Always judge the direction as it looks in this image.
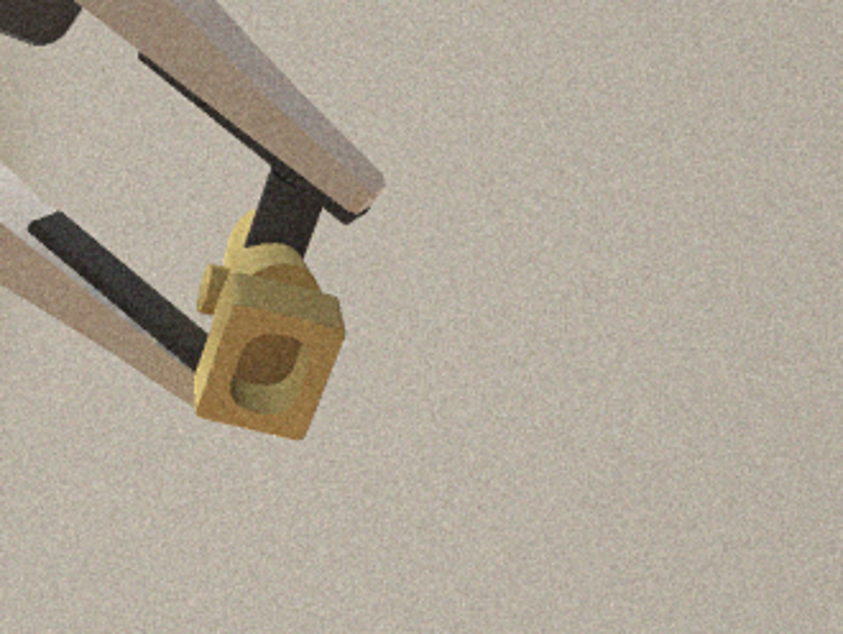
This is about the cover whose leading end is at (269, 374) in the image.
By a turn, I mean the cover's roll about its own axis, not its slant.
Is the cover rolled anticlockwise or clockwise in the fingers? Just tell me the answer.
Anticlockwise

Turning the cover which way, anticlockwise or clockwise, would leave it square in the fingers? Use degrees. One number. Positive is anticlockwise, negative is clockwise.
-16
